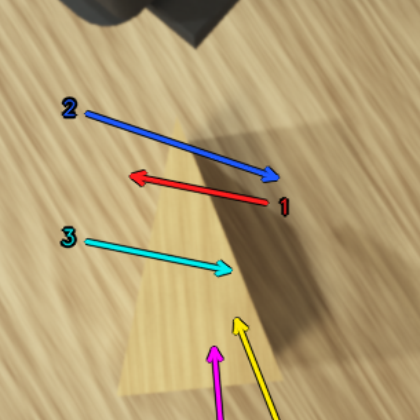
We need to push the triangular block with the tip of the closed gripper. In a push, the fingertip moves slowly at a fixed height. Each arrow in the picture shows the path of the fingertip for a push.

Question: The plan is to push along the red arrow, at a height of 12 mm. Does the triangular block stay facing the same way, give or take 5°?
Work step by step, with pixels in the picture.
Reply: The push goes from (266, 202) to (132, 176).
In the picture, it goes mostly left.
The center of mass is at (195, 292).
The push's line passes above the center of mass.
Pushing left, above the center of mass, turns it counterclockwise.
Answer: No
